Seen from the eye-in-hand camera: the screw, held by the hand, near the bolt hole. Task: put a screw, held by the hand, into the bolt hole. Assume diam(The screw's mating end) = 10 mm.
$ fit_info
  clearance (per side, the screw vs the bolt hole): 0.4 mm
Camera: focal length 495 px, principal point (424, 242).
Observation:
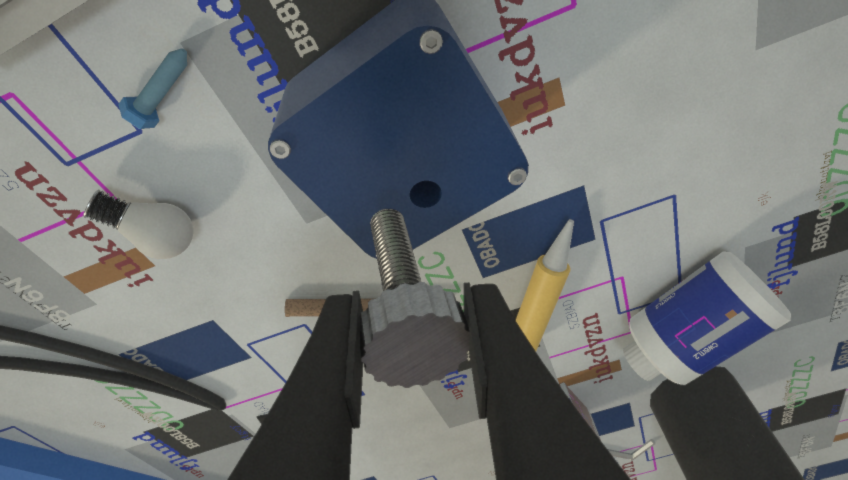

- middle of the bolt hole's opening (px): (425, 194)
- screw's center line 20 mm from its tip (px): (397, 266)
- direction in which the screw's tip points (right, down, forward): [-0.19, -0.61, 0.77]
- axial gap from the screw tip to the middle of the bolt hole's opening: 2.2 cm
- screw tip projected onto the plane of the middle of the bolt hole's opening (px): (384, 180)
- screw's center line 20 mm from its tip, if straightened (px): (390, 268)
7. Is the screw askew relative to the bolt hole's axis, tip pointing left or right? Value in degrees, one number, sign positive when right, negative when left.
-6
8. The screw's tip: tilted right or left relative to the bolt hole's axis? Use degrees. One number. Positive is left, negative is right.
6
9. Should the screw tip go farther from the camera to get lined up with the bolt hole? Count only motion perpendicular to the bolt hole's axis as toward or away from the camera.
yes
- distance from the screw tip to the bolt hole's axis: 1.5 cm
